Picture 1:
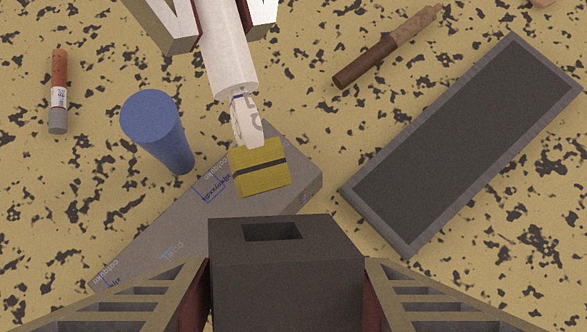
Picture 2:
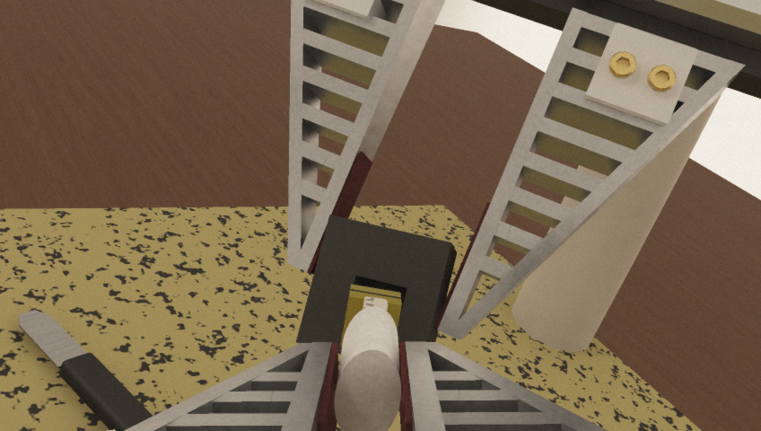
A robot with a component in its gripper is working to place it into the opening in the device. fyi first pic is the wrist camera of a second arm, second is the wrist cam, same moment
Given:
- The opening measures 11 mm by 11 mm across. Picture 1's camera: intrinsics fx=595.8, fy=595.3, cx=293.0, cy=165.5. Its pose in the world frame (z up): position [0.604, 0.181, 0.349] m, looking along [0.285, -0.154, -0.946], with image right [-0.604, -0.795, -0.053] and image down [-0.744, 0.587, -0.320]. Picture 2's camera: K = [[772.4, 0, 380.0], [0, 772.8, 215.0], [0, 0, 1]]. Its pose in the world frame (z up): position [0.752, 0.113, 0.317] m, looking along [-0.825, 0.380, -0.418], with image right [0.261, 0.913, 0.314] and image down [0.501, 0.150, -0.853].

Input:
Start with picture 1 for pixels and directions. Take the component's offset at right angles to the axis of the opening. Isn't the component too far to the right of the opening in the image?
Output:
No
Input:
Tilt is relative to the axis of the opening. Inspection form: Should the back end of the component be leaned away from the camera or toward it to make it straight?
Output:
The back end should be leaned 15° toward the camera.
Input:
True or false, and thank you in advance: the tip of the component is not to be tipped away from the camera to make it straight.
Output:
False
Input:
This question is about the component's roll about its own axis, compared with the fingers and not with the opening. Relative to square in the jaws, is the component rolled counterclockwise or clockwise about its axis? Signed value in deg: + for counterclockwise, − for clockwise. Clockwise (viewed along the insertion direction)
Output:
-10
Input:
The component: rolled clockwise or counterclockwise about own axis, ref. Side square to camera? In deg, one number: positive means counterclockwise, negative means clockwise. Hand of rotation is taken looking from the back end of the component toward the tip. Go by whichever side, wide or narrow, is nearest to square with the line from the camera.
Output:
8
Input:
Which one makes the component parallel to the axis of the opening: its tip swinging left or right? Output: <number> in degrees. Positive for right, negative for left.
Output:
-16
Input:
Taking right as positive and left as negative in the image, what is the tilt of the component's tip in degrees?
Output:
16°
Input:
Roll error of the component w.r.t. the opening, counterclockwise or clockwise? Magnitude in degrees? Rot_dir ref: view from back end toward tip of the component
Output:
counterclockwise, 3°
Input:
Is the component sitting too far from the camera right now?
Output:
Yes
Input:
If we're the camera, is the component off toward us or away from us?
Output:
away from us
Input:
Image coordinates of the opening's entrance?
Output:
(270, 231)
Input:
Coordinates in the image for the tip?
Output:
(265, 191)
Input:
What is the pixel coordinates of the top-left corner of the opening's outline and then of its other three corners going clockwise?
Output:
(240, 224), (293, 221), (303, 238), (245, 241)
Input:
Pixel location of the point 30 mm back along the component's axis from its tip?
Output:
(223, 46)
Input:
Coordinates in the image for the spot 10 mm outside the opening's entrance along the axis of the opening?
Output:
(270, 182)
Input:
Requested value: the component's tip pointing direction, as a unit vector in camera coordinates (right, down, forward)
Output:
[0.28, 0.96, -0.05]
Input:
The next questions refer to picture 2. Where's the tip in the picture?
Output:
(371, 311)
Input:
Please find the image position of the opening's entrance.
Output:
(374, 307)
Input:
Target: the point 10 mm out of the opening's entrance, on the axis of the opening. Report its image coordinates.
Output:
(365, 304)
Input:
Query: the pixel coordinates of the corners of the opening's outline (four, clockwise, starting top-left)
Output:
(356, 275), (407, 287), (394, 341), (342, 327)
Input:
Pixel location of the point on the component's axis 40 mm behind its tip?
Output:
(368, 391)
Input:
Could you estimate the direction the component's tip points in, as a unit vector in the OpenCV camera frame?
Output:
[0.00, -0.16, 0.99]
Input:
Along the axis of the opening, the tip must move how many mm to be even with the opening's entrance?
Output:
8 mm
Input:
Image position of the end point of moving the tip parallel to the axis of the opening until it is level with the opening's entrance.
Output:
(378, 313)
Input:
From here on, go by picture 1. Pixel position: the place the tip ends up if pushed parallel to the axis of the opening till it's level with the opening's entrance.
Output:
(265, 229)
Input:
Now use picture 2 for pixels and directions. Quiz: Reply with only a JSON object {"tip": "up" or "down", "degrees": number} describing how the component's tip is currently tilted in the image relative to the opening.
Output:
{"tip": "up", "degrees": 20}
